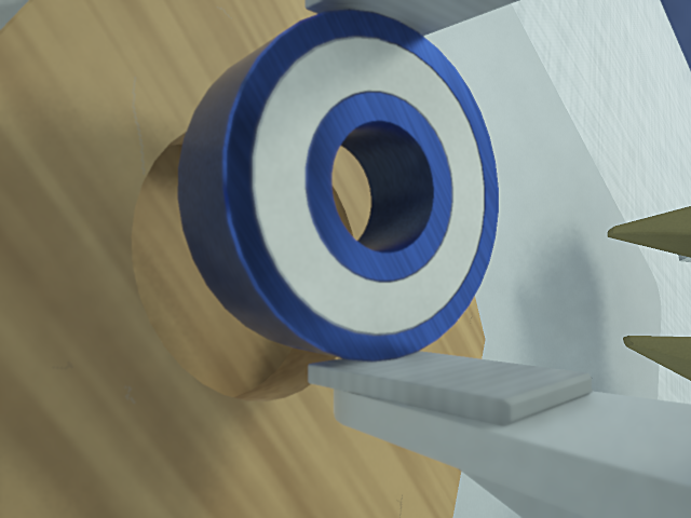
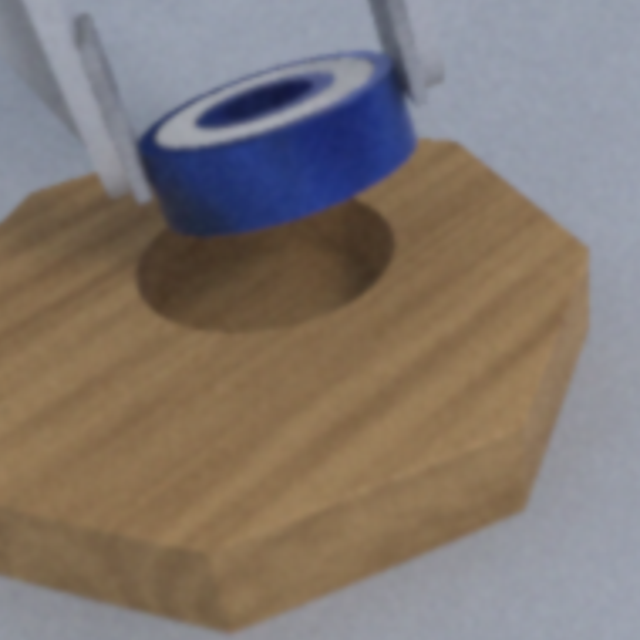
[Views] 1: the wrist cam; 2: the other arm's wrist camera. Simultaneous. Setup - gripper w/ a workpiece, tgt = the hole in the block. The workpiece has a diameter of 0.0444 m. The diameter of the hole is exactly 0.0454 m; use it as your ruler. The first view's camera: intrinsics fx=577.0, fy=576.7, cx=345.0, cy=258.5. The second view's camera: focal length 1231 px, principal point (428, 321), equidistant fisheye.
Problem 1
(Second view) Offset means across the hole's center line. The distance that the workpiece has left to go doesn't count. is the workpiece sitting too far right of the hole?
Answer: yes
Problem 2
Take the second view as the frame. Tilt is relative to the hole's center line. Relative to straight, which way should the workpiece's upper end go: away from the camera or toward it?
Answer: Its upper end should go toward the camera.
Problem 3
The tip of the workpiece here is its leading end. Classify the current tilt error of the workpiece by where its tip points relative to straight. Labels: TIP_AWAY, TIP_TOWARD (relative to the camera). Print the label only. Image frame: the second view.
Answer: TIP_TOWARD
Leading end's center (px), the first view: (325, 197)
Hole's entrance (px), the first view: (264, 256)
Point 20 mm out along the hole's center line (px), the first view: (357, 233)
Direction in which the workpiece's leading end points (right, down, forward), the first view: [-0.59, 0.01, 0.81]
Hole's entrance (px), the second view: (264, 254)
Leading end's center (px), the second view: (289, 175)
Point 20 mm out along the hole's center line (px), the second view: (246, 152)
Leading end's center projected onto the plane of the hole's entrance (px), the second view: (301, 247)
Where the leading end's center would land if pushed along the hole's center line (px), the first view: (263, 217)
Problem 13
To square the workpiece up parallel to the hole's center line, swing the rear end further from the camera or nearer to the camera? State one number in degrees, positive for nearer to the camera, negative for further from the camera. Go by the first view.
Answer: -14
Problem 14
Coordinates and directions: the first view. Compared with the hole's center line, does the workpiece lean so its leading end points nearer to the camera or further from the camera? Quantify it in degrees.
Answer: Further, 14°
